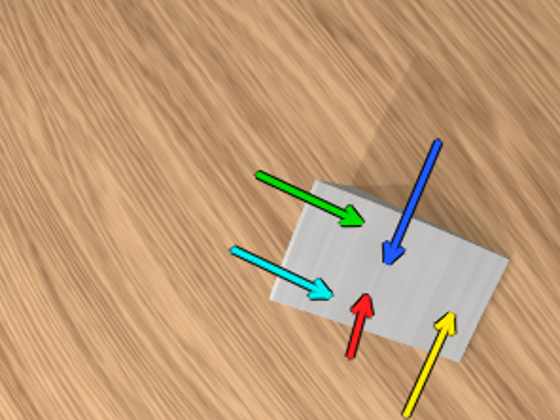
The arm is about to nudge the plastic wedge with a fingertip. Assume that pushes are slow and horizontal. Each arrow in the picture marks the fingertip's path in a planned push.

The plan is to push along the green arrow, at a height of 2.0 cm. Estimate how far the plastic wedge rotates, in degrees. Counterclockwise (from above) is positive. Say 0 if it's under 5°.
-20
